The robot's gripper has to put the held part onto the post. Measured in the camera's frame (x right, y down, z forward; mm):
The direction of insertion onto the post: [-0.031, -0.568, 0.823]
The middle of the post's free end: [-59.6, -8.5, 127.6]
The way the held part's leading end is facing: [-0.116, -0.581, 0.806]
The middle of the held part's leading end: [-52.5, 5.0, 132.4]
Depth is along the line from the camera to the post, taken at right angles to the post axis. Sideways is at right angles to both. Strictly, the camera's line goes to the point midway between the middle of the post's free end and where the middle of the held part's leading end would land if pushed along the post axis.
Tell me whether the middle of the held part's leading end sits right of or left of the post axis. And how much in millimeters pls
13.8 mm right
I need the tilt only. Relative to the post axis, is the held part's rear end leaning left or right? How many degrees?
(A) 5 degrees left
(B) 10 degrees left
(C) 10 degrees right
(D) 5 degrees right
D
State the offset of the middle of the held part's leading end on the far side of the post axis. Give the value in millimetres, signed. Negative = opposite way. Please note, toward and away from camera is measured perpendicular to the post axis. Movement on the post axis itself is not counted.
+7.1
